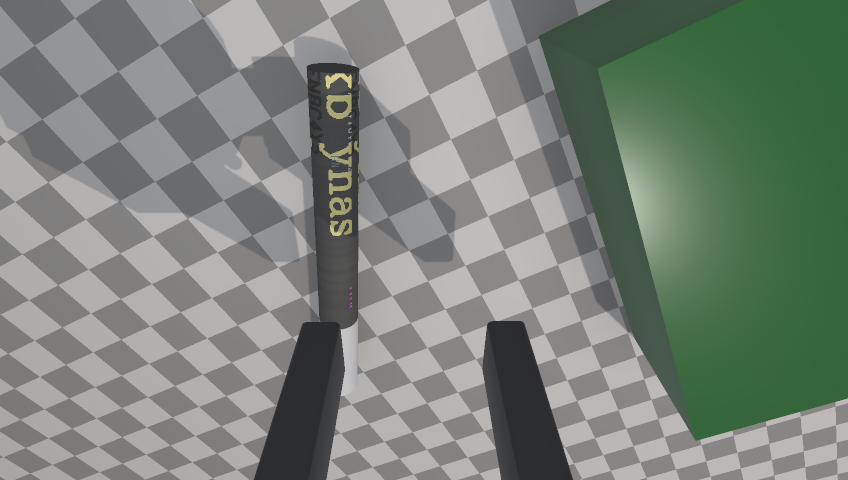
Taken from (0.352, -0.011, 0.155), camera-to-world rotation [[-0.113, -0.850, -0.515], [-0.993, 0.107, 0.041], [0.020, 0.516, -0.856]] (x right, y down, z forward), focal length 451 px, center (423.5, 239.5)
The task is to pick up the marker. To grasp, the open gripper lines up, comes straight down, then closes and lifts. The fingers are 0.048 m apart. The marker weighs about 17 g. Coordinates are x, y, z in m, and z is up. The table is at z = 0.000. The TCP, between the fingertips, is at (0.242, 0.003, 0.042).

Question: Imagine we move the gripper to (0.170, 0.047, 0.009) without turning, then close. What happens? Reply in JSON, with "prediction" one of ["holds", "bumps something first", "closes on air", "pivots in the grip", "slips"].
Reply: {"prediction": "closes on air"}

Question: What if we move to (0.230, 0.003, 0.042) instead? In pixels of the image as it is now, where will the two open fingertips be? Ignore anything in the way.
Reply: (350, 370) and (485, 369)

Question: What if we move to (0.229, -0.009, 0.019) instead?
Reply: (386, 326) and (506, 325)

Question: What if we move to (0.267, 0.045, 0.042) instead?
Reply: (194, 300) and (346, 300)

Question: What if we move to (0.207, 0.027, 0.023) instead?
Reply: (309, 379) and (424, 378)

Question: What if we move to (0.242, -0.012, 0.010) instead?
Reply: (391, 284) and (510, 284)

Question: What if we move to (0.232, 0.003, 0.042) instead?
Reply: (349, 365) and (485, 364)
